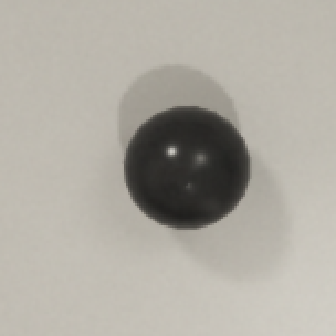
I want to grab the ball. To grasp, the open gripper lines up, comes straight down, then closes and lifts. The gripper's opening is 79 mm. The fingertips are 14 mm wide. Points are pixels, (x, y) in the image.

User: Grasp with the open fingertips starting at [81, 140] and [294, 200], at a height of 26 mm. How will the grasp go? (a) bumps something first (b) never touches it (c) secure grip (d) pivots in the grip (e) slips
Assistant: c
